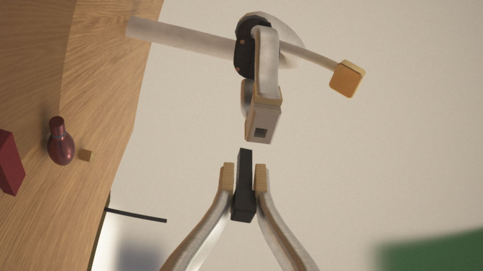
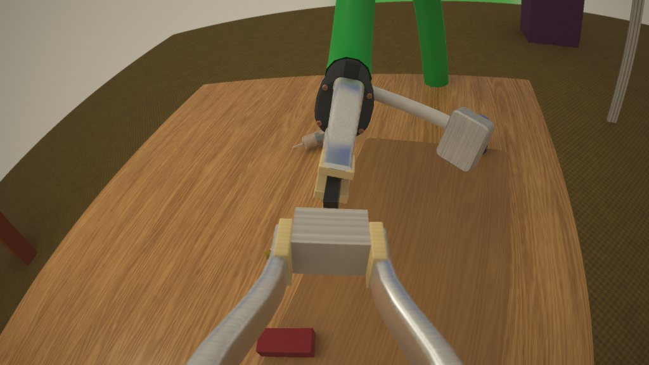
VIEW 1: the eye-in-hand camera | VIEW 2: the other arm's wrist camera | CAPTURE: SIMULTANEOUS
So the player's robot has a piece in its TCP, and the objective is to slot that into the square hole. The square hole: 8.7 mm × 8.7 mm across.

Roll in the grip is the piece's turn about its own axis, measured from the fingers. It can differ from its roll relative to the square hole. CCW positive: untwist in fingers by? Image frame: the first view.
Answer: +11.6°
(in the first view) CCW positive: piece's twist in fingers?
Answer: -11.6°
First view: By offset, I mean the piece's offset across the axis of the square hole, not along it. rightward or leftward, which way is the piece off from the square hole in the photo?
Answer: leftward
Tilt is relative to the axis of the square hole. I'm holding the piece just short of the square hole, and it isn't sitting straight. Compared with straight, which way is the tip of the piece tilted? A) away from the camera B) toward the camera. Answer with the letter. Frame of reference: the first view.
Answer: A
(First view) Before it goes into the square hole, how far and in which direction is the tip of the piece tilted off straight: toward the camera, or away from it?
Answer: 4.7° away from the camera
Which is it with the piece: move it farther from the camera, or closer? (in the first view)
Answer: Move it farther from the camera, 6 mm.
